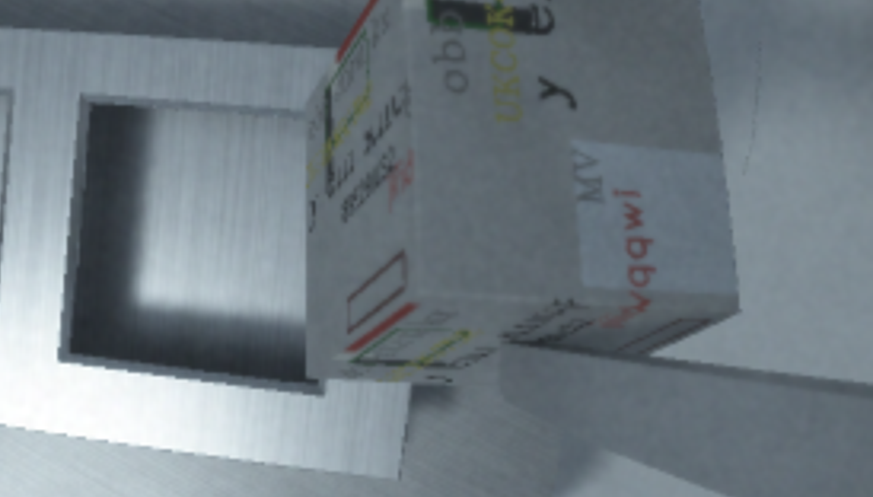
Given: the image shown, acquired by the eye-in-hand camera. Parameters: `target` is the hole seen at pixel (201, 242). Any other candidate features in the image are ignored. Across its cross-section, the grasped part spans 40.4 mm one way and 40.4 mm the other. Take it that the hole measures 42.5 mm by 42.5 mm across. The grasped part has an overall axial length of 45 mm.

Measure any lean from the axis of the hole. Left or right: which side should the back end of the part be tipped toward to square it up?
Left
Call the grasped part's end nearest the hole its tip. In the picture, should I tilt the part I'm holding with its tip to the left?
No
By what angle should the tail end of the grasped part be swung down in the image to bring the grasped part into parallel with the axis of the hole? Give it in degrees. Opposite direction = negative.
21
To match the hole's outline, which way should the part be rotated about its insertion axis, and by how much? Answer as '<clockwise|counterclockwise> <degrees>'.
clockwise 4
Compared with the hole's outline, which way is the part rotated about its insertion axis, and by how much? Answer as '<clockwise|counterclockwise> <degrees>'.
counterclockwise 4
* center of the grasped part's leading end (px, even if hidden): (439, 247)
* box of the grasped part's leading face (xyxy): [307, 108, 566, 386]
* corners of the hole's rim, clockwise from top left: (87, 102), (343, 122), (317, 387), (65, 355)
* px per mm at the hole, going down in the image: 6.2
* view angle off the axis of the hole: 11°
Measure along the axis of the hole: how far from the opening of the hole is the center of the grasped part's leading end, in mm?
Can't tell exactly from nearly end-on: probably 13 to 34 mm. A side view would help.
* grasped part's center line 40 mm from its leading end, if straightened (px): (442, 272)
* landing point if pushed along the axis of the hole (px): (438, 239)
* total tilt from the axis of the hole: 30°
